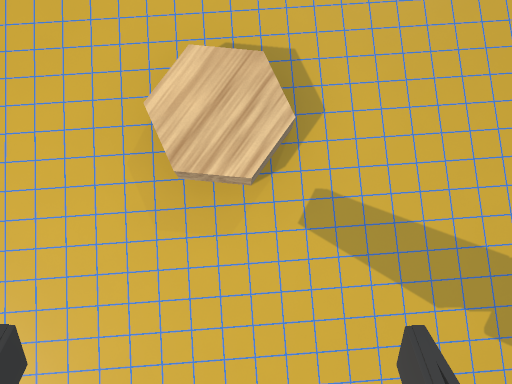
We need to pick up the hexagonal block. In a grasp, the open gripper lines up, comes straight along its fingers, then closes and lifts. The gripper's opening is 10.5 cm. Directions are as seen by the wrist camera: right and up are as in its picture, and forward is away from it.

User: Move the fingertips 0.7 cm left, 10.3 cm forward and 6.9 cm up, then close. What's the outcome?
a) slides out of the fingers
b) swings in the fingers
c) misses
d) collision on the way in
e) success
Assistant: a

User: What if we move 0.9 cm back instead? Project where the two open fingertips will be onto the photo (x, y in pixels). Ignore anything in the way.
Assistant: (7, 354) and (409, 354)

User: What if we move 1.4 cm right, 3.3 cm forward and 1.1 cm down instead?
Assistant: (106, 347) and (412, 348)

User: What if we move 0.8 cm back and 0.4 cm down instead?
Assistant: (7, 371) and (409, 371)
